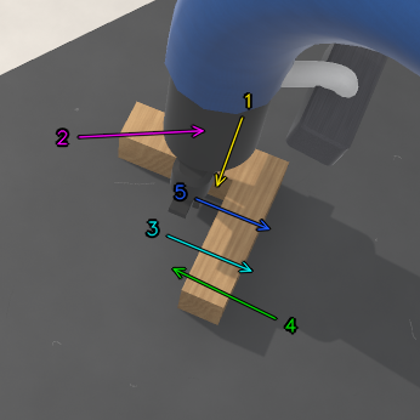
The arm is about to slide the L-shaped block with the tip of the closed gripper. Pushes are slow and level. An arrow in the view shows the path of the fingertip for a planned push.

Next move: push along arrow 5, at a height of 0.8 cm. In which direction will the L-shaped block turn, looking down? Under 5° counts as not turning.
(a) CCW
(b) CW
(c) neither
c
